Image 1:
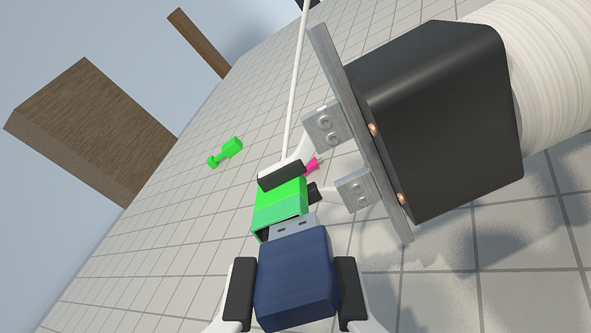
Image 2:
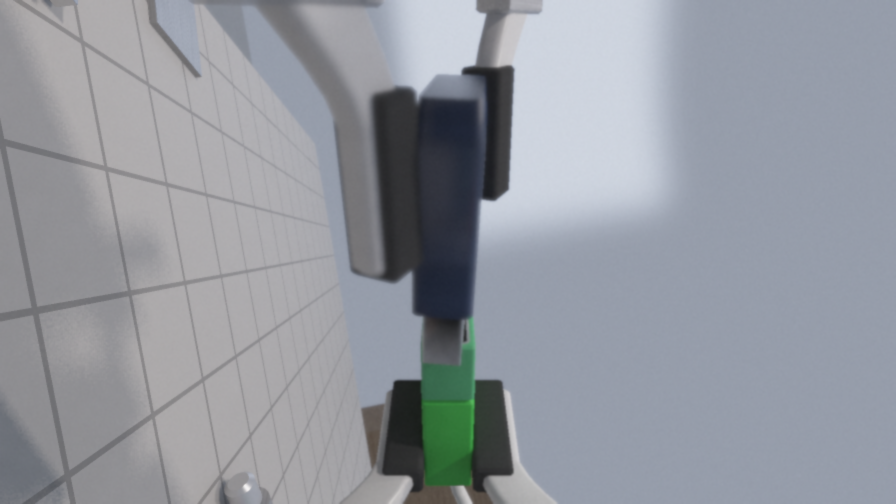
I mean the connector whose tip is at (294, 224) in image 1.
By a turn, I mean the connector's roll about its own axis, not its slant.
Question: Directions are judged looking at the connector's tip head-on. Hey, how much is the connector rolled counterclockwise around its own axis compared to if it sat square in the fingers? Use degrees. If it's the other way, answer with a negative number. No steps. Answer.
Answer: -22
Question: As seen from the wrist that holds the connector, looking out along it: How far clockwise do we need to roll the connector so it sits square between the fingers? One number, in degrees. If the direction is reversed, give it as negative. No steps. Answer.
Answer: 22
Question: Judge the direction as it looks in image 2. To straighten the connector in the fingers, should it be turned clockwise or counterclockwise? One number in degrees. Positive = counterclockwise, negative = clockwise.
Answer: -22
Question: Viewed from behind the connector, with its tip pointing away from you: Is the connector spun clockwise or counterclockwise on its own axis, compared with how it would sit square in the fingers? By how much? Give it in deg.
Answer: Counterclockwise, 22°
